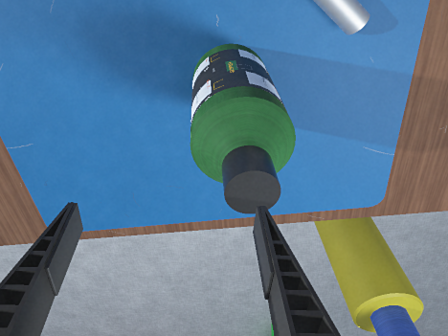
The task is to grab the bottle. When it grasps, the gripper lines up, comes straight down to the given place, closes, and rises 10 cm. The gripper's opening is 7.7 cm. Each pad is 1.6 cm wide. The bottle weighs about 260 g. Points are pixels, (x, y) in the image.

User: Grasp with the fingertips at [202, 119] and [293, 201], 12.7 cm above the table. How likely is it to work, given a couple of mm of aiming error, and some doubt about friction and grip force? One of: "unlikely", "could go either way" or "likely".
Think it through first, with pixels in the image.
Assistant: Way in: clear.
The fingers overlap it by 2.1 cm from their tips.
Width at the pads: 2.7 cm
Once gripped, the pads press on it head-on.
Weight: about 260 g
Center of mass: [235, 112], 0.4 cm horizontally from the middle of where it's gripped
The pads can hold that.
Answer: likely
